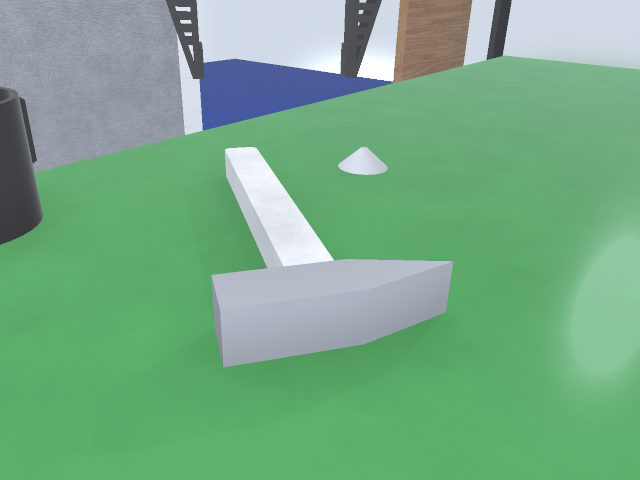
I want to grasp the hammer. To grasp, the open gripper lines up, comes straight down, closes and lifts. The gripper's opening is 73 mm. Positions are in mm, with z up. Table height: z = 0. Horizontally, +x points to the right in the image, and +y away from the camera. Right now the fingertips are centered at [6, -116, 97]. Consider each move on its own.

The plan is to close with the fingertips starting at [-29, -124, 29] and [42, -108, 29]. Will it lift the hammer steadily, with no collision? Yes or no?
No

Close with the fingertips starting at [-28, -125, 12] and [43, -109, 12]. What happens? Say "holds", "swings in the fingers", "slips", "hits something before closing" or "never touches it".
swings in the fingers

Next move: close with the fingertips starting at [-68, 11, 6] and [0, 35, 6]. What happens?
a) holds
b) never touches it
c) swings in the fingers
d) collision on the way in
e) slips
b

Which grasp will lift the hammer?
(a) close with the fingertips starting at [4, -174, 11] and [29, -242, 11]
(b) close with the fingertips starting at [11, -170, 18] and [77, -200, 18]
(a)
